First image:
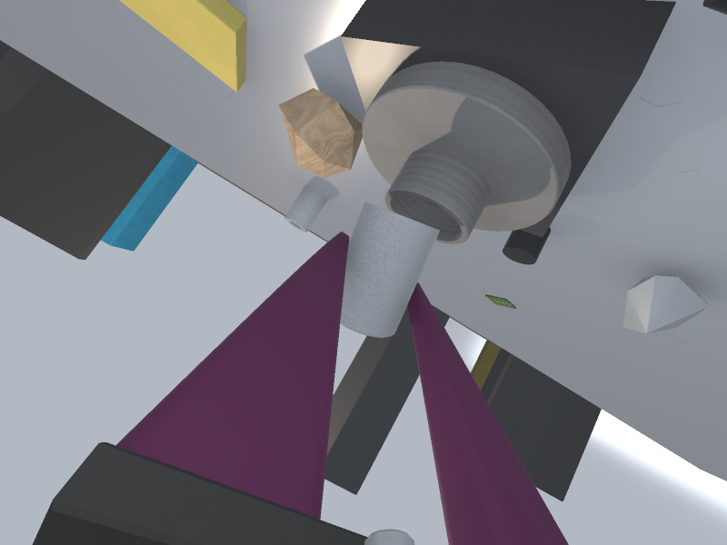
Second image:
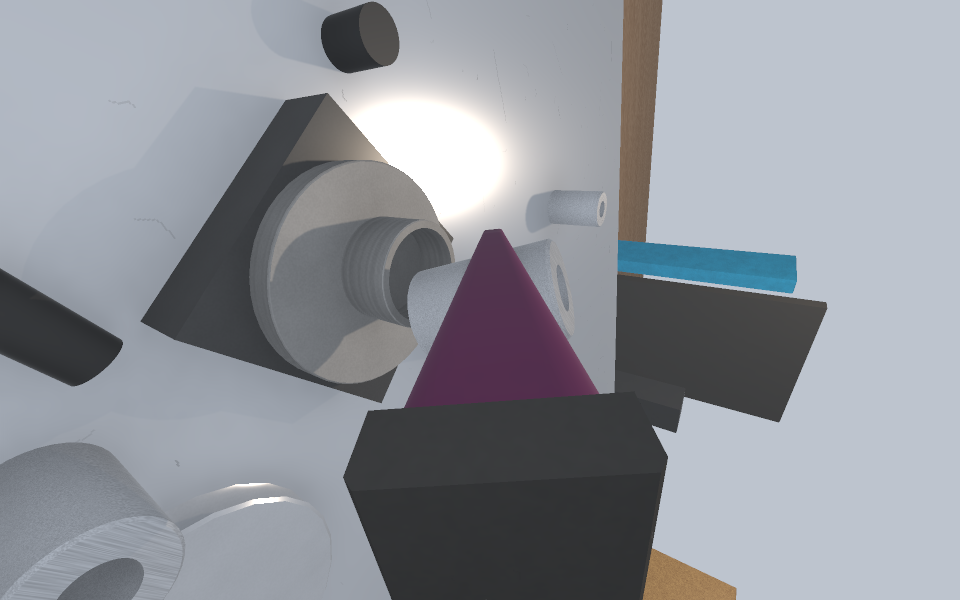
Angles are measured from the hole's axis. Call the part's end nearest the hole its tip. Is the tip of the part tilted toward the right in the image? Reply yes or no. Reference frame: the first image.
no

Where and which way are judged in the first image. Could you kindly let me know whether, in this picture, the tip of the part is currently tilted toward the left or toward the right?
The tip is tilted toward the left.

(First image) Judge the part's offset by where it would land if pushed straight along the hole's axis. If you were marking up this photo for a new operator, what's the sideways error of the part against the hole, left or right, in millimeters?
Left, 9.5 mm

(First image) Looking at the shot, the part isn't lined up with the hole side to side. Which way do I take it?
Right

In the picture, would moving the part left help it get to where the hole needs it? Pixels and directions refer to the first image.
No

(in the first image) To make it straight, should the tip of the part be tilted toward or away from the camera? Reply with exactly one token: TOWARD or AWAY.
AWAY

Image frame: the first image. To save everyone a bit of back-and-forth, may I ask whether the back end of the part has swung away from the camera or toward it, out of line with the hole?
Away

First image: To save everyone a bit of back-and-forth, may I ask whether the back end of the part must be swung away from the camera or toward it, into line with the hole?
Toward

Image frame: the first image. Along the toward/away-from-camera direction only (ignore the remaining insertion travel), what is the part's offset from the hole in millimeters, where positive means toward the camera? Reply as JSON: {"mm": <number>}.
{"mm": 10.4}
